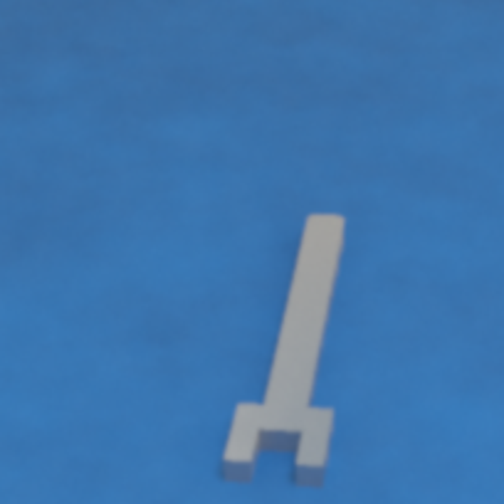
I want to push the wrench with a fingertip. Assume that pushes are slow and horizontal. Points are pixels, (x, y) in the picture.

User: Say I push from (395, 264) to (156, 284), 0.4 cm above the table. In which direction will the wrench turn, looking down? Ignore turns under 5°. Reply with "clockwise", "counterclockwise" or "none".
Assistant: counterclockwise
